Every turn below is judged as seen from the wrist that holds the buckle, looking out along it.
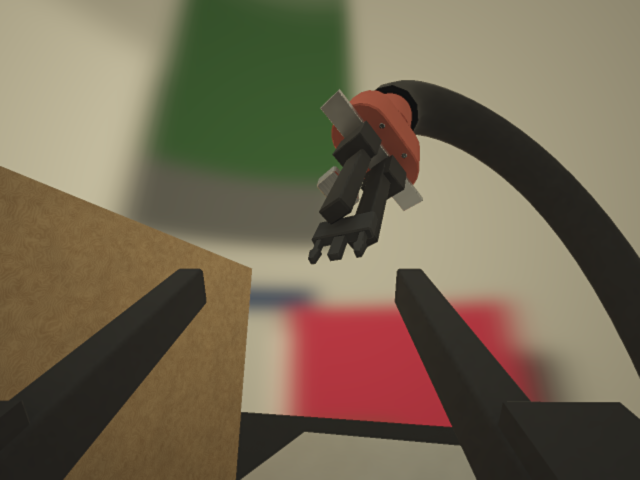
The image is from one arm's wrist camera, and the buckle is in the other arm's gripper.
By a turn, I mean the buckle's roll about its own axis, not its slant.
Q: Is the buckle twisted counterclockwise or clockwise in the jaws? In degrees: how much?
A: counterclockwise, 19 deg
